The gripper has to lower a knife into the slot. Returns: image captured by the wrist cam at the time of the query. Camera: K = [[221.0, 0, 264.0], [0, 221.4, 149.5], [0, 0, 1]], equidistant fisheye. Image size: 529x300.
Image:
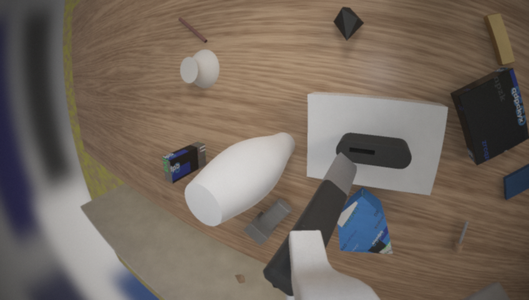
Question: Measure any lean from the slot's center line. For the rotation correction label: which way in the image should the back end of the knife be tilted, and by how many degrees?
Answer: Right, 2°
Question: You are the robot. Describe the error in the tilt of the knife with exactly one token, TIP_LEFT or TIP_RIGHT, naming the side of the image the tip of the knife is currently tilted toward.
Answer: TIP_RIGHT
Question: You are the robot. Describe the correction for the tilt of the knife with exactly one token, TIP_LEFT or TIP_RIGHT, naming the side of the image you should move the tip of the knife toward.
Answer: TIP_LEFT
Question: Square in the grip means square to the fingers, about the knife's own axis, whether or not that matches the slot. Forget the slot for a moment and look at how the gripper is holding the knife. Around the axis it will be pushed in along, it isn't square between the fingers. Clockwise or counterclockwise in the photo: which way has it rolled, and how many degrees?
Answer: clockwise, 31 degrees
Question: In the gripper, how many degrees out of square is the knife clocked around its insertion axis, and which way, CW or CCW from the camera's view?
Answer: 31° CW
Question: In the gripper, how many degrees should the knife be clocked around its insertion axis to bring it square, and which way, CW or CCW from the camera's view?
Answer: 31° CCW
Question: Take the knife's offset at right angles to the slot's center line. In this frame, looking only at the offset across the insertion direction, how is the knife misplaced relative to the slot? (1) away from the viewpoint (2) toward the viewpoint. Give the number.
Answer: 1
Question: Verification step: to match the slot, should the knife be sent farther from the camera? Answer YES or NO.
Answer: NO
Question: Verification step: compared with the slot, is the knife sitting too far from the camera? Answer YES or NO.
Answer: YES
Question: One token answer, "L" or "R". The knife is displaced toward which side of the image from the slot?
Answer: L
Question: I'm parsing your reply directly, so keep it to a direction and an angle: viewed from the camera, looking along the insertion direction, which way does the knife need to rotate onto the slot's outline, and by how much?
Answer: counterclockwise 36°
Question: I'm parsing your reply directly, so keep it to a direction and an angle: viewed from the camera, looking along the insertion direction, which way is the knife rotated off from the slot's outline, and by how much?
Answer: clockwise 36°
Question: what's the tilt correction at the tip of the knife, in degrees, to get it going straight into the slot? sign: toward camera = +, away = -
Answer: -7°
